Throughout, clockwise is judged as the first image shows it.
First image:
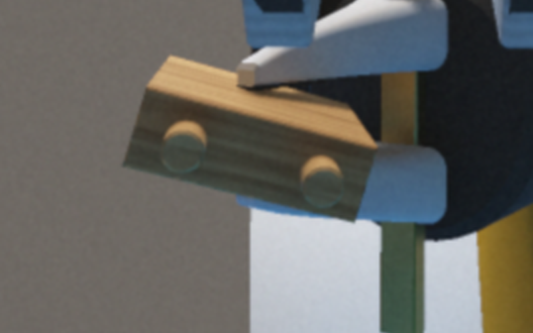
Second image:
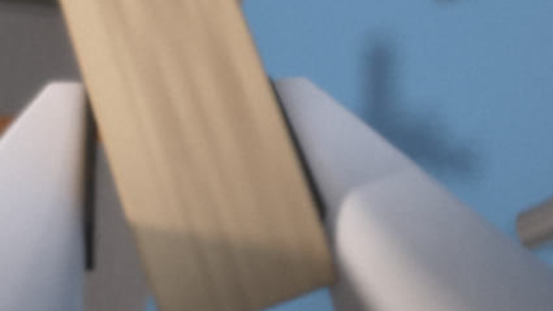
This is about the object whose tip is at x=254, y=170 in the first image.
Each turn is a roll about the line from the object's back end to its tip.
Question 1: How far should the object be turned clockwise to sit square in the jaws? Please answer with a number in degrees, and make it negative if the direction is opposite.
-16
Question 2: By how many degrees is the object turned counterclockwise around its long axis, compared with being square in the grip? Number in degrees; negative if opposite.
-16
